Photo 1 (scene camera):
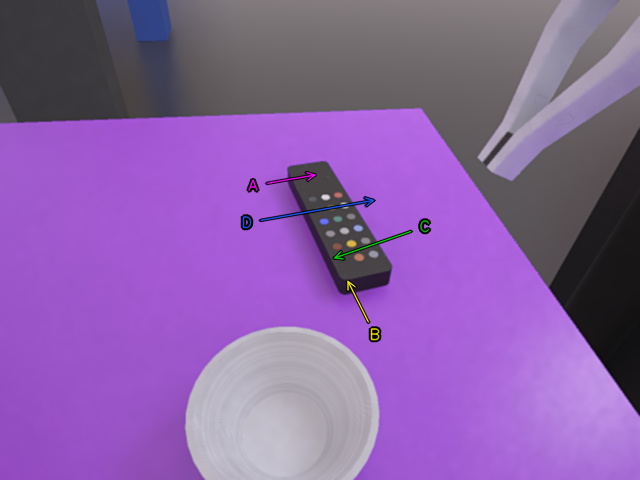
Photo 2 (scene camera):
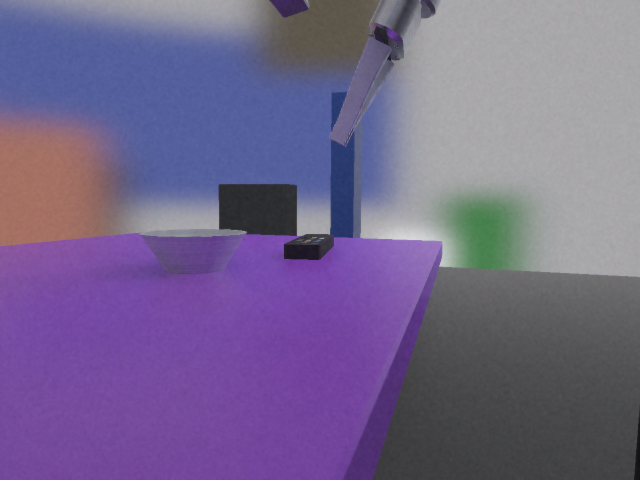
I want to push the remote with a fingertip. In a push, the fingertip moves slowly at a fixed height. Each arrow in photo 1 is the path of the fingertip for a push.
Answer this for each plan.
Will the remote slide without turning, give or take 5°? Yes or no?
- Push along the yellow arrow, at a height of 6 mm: Yes
